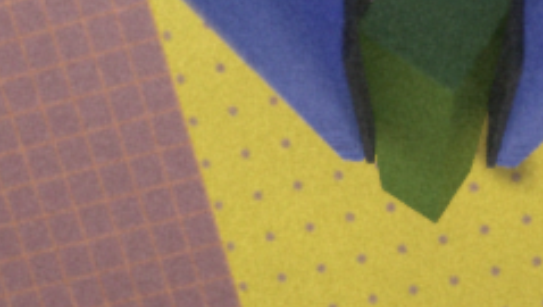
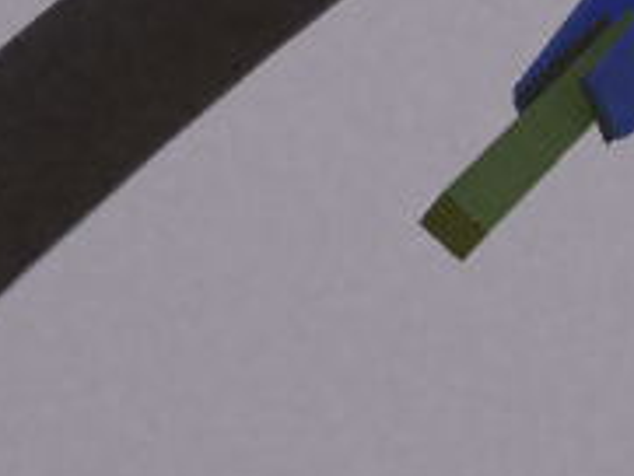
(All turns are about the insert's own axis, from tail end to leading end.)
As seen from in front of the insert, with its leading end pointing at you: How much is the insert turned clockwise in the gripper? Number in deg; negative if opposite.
-31.7
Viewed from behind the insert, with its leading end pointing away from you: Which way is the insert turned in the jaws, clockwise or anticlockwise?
Clockwise
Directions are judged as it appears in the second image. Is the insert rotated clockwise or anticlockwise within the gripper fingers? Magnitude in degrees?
31.7° anticlockwise
